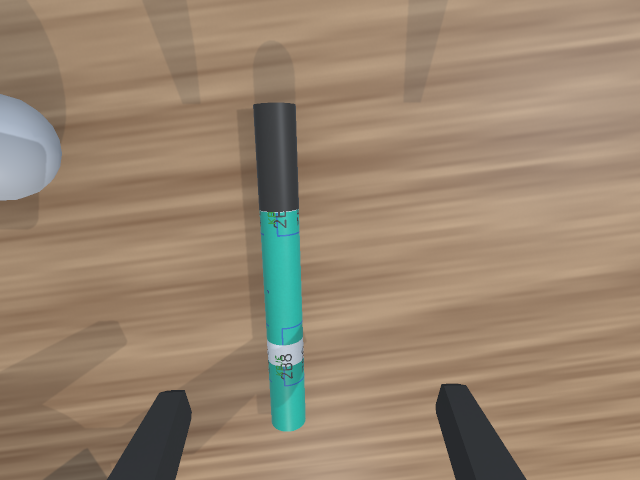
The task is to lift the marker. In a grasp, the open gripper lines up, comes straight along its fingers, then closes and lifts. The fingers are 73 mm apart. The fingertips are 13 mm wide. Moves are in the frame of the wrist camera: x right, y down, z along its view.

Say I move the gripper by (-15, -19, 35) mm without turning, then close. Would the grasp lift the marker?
No.

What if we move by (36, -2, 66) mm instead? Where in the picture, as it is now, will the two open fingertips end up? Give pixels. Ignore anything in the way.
(314, 336) and (470, 333)

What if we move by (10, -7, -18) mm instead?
(203, 403) and (501, 396)

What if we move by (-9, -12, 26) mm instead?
(189, 337) and (391, 333)

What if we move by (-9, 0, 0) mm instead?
(157, 401) and (408, 395)
